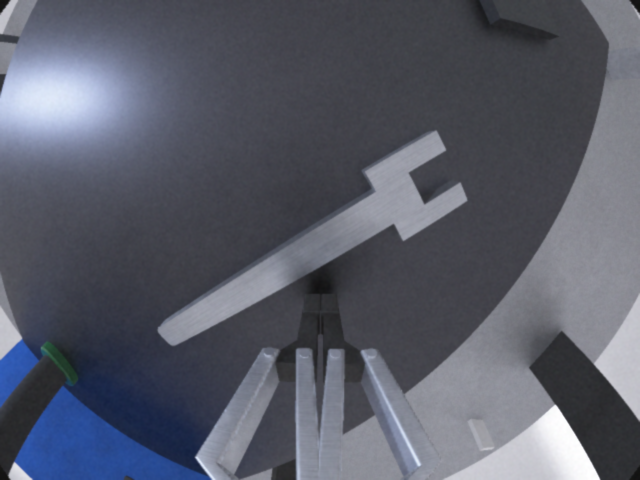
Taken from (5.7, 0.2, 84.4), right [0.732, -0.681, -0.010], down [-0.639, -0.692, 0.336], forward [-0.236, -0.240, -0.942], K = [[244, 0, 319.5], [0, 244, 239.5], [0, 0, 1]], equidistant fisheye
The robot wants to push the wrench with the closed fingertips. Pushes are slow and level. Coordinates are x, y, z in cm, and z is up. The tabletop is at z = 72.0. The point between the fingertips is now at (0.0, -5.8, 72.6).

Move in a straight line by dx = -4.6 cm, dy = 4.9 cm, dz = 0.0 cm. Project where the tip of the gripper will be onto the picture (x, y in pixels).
(212, 294)

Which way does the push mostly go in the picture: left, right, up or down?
left

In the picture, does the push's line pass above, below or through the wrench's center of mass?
Below it

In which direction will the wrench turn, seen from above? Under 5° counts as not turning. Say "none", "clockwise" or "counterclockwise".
clockwise
